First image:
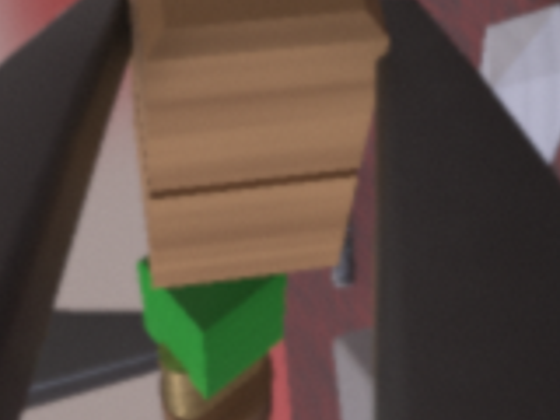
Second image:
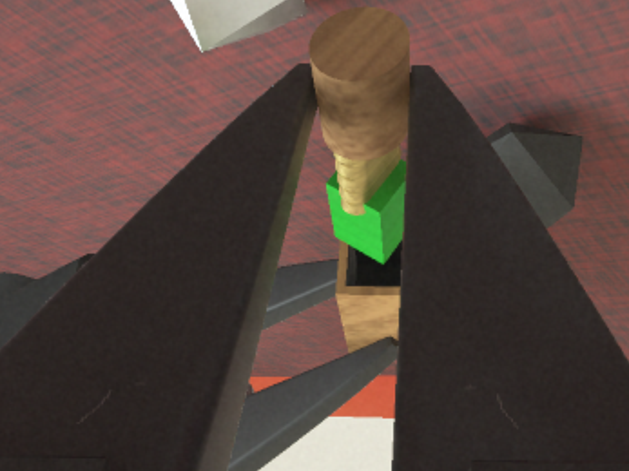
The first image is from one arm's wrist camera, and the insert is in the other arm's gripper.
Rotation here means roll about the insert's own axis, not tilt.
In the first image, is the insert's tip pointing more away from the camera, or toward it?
toward

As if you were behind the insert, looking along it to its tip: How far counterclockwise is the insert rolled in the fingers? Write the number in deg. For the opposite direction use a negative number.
-31

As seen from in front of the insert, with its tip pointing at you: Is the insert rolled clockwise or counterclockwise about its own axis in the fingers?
counterclockwise

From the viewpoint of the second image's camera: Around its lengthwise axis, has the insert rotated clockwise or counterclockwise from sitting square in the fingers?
clockwise
